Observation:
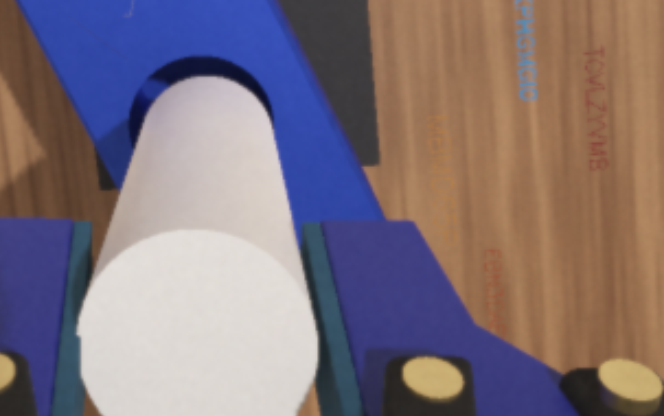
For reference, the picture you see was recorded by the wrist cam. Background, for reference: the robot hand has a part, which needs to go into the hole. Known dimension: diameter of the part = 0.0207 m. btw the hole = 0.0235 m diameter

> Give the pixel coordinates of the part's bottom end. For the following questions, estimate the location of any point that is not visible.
(207, 139)
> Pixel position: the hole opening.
(201, 125)
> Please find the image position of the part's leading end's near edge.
(203, 81)
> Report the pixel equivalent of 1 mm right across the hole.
6.2
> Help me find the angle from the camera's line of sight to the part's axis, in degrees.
12.5°
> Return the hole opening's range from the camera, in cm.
18.3 cm
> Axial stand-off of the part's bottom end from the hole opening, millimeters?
3.7 mm
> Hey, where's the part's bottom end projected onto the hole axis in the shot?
(201, 133)
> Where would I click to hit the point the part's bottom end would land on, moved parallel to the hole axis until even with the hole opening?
(206, 132)
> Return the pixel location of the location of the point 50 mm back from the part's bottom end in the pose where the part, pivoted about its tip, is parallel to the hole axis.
(218, 283)
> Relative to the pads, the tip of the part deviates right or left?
right
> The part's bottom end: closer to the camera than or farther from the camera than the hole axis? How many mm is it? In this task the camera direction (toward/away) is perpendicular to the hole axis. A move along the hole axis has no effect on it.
farther, 1.2 mm
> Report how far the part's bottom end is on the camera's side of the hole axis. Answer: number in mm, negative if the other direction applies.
-1.2
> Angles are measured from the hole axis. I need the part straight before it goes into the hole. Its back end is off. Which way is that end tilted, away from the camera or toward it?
Toward the camera.
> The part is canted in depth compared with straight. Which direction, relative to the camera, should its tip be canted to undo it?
Toward the camera
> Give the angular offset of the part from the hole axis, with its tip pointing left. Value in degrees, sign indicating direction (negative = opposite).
-1.7
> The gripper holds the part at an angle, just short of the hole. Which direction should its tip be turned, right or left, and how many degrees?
Left, 1.7 degrees
